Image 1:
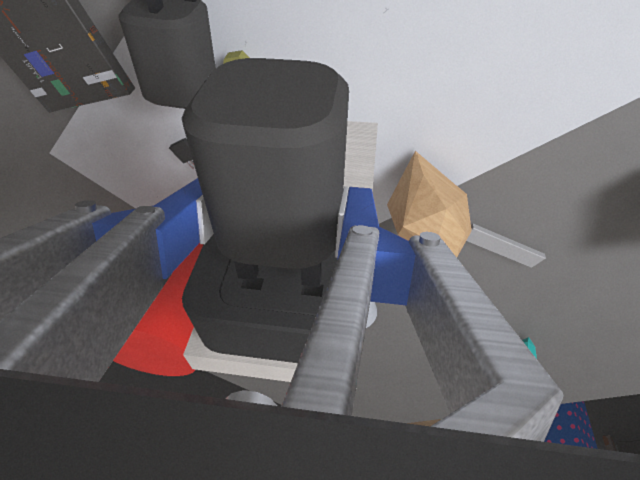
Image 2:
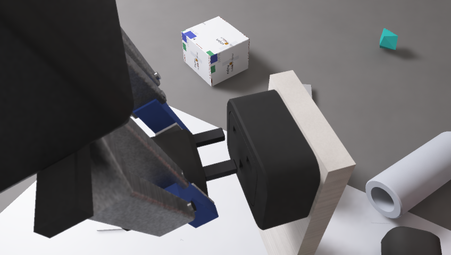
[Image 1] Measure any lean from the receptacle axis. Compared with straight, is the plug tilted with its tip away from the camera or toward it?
It's tilted with its tip toward the camera.

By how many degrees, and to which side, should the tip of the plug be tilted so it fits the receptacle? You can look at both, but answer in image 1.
2° to the right

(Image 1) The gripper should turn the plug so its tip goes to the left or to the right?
So the tip goes to the right.

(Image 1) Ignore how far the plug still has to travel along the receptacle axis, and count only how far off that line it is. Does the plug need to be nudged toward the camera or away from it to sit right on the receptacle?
Away from it
